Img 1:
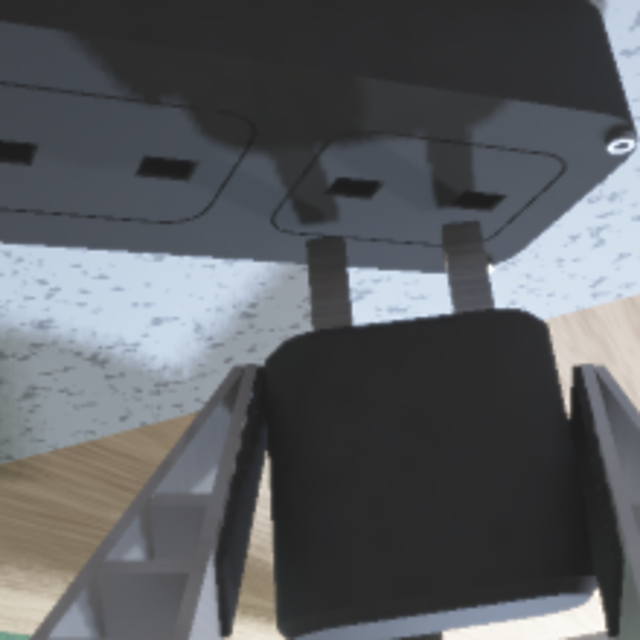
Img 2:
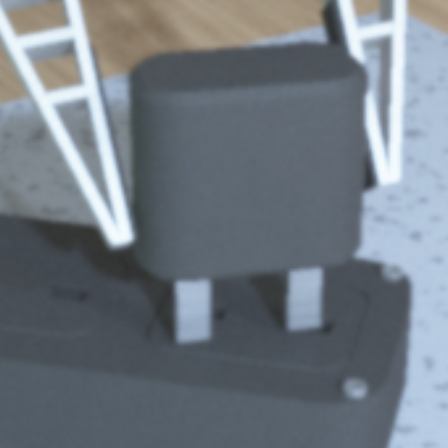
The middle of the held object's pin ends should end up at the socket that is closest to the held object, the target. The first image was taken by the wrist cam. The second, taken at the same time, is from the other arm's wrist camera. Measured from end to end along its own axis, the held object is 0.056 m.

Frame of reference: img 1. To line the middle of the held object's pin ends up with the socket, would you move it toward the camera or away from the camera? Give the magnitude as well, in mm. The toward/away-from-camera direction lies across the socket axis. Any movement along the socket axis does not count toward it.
Toward, 8 mm
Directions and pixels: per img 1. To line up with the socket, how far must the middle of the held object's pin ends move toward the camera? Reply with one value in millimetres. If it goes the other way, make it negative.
8
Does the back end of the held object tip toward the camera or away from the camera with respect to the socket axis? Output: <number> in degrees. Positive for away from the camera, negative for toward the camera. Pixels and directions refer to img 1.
0
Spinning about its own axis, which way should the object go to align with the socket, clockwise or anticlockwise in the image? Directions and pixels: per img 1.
It should go clockwise.
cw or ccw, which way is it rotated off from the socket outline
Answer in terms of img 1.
ccw
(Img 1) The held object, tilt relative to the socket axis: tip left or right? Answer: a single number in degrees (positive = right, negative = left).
0
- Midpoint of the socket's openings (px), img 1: (417, 195)
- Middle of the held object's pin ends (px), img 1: (393, 233)
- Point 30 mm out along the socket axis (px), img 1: (446, 383)
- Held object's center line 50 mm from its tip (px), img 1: (435, 569)
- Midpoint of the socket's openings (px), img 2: (259, 316)
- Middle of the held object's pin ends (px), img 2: (247, 330)
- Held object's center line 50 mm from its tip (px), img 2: (248, 98)
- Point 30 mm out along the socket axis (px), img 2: (261, 184)
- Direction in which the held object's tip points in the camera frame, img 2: [-0.02, 0.86, 0.51]
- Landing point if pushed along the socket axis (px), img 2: (247, 340)
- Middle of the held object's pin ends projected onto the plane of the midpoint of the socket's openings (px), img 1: (391, 221)
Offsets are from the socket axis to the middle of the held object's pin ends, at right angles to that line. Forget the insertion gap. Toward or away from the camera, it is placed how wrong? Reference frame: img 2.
Too much toward the camera
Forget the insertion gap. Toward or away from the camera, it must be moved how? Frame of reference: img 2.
Away from the camera
